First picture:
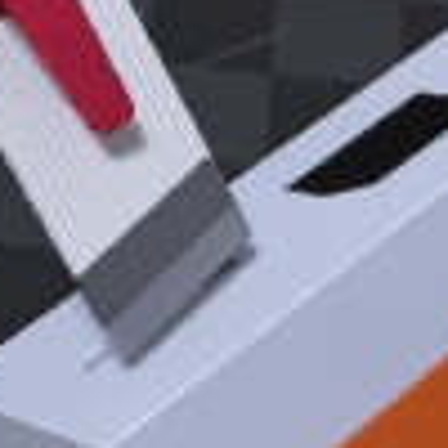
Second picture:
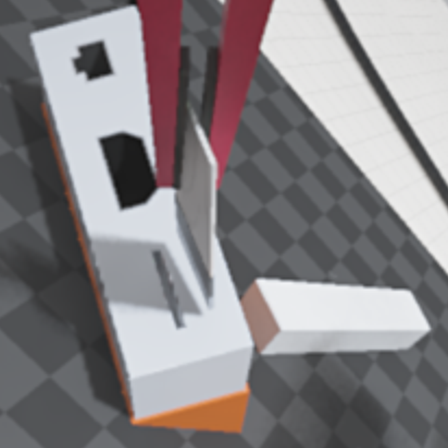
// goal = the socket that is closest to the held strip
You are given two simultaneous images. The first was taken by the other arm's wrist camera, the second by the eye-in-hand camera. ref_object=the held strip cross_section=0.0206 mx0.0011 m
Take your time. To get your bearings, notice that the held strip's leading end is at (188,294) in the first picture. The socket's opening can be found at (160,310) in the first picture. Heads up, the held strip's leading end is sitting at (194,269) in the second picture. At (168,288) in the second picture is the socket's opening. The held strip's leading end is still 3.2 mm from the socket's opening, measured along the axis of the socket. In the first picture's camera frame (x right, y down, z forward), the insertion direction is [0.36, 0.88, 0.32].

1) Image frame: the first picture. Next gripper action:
Swing the held strip's back end 7 degrees to the right, pivoting on its tip. Twist it 5 degrees clockwise, as seen from its back end. Shift the held strip 3.2 mm to the left and 5.4 mm further from the camera. Then guide it straight in.
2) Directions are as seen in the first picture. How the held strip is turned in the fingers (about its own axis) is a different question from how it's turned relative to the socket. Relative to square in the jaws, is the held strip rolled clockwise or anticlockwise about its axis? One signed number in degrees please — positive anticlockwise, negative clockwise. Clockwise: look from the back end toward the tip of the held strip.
22
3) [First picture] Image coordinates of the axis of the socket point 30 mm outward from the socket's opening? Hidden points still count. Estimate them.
(58,52)
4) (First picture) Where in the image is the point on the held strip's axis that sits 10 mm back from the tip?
(143,213)
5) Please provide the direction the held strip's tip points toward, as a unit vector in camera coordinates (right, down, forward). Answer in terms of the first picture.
[0.47, 0.83, 0.29]
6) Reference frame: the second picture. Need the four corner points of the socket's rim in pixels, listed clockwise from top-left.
(151,251), (160,249), (185,326), (176,328)
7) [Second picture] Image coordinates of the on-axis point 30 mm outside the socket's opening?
(165,149)
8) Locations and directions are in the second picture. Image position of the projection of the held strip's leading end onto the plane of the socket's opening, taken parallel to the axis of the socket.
(194,281)
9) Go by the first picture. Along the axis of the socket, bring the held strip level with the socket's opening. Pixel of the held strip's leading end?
(198,321)
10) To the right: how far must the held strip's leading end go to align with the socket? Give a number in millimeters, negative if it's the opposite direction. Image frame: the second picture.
-6.0
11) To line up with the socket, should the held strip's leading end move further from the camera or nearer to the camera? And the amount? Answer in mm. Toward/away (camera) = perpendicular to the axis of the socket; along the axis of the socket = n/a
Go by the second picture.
1.6 mm nearer
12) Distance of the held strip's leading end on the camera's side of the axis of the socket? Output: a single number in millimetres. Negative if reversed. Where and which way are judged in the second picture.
-1.6
